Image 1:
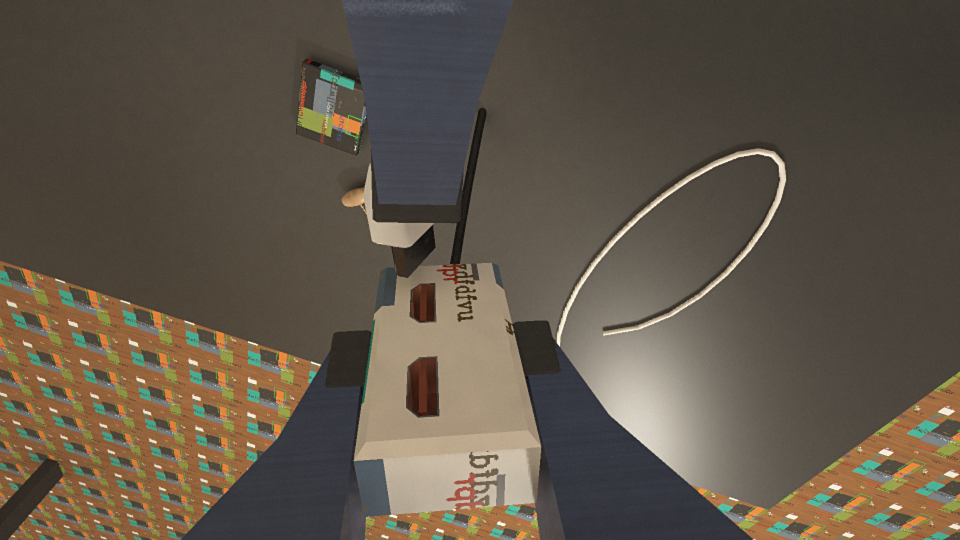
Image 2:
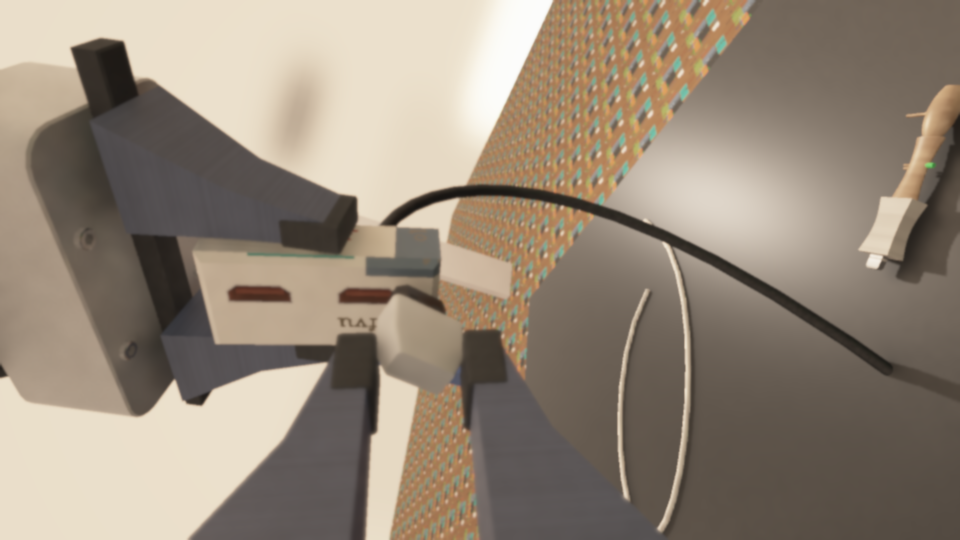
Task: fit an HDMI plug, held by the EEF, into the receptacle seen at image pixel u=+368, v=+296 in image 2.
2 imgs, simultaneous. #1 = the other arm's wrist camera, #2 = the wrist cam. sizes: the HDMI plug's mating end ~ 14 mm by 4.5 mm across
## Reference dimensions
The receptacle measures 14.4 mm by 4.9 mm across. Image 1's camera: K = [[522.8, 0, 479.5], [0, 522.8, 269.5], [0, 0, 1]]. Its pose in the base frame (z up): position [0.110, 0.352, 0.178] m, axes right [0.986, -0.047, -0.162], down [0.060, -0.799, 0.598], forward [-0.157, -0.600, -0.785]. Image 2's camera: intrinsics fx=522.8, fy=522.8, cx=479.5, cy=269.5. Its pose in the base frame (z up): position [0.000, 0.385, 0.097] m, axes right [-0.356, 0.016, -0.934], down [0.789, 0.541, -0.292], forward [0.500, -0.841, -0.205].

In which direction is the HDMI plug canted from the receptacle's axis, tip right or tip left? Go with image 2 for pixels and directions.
Right
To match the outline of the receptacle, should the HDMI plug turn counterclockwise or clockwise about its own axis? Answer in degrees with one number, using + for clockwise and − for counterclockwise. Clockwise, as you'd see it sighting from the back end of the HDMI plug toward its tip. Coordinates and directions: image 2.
-28
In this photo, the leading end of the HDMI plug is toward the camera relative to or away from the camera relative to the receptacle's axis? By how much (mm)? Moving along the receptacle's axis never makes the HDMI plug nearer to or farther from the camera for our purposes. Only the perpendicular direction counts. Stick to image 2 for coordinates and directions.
Toward, 2 mm
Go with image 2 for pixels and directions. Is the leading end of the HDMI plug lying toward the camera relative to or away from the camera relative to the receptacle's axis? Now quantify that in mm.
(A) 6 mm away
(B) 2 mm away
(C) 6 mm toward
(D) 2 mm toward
D
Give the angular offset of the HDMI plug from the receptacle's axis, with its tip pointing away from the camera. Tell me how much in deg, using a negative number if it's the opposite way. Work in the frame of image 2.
+3
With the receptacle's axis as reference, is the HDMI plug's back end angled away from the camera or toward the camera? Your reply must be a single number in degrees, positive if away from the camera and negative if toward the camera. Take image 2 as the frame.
-3
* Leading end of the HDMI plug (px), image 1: [414, 261]
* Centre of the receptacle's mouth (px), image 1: [423, 302]
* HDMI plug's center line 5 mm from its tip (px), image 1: [411, 243]
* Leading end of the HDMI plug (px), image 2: [420, 298]
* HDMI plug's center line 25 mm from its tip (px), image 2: [419, 370]
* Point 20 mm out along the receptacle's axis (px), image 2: [362, 353]
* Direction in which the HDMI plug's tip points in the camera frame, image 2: [-0.09, -0.54, 0.84]
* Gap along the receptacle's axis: 3 mm
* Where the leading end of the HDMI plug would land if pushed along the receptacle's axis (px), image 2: [420, 291]
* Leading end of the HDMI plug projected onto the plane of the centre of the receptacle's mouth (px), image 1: [414, 272]
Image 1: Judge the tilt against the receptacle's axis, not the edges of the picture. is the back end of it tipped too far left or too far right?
left
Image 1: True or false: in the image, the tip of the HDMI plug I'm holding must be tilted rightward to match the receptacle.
False
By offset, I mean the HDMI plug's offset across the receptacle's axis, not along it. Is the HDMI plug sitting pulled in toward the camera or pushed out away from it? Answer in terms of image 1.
Pushed out away from the camera, 13 mm.
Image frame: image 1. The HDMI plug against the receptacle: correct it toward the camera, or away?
toward the camera
